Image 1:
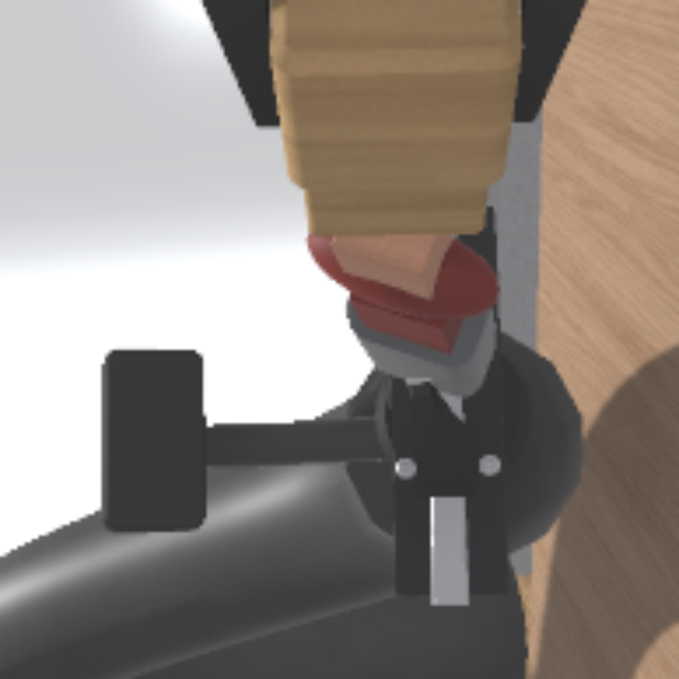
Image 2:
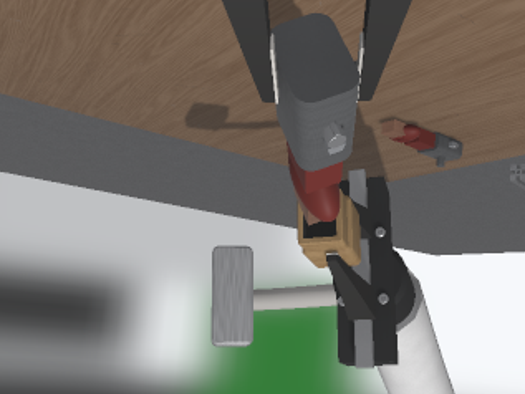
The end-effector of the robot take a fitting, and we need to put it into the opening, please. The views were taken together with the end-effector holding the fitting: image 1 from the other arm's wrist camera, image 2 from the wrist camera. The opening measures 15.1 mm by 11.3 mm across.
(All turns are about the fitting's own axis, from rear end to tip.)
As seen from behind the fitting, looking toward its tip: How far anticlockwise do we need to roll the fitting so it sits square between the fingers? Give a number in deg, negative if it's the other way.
-21.4

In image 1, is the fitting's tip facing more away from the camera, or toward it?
Toward

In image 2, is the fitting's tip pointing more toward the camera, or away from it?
Away

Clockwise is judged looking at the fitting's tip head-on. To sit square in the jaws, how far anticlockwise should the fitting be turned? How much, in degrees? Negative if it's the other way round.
21.4
